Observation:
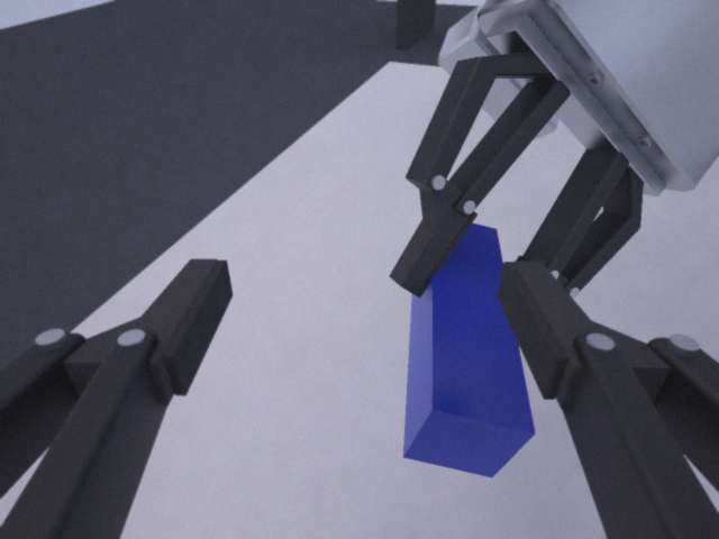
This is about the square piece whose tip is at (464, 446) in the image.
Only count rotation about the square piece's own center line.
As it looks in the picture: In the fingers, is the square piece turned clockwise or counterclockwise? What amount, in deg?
counterclockwise, 29°
